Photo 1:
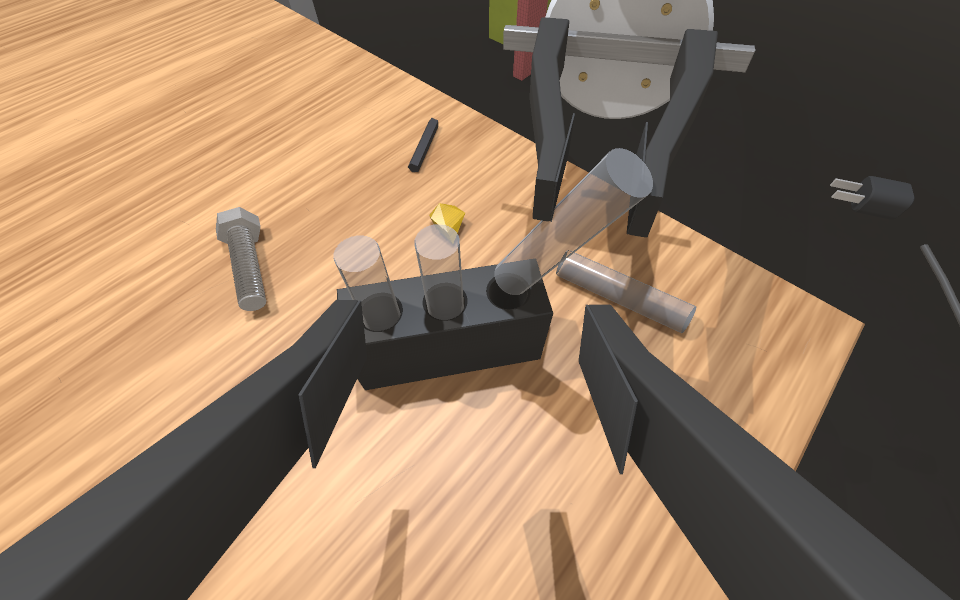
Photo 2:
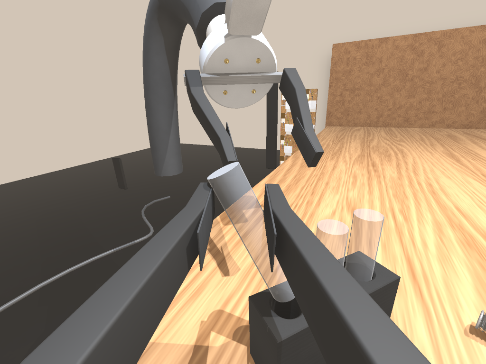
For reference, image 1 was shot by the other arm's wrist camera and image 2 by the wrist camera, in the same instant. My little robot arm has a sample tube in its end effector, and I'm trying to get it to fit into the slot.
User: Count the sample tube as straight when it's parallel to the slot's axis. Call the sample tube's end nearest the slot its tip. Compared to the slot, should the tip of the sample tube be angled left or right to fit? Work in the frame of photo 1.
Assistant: Right.

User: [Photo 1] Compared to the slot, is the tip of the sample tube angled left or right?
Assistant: Left.

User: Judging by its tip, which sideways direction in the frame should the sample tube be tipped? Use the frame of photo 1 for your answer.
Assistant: Right

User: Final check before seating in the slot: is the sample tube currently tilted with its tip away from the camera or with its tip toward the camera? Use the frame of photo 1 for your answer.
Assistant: It is tilted with its tip 6° away from the camera.

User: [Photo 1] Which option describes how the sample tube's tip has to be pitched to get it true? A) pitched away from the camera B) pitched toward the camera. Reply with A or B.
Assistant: B

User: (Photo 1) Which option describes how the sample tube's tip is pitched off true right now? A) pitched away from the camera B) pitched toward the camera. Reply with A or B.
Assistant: A
